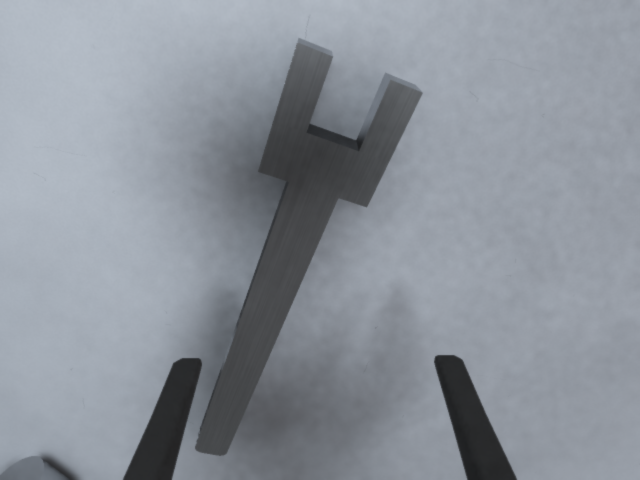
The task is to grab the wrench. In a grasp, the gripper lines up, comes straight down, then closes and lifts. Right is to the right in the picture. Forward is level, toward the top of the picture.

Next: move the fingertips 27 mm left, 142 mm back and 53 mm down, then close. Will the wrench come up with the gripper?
No

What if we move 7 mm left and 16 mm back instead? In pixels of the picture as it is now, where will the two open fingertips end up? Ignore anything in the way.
[186, 399] and [402, 397]

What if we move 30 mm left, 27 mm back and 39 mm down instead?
[157, 328] and [317, 326]

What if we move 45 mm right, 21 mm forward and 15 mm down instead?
[371, 260] and [599, 258]

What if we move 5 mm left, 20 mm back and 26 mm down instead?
[214, 341] and [392, 339]

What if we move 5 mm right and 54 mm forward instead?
[183, 166] and [507, 164]

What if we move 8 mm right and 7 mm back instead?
[235, 380] and [459, 377]
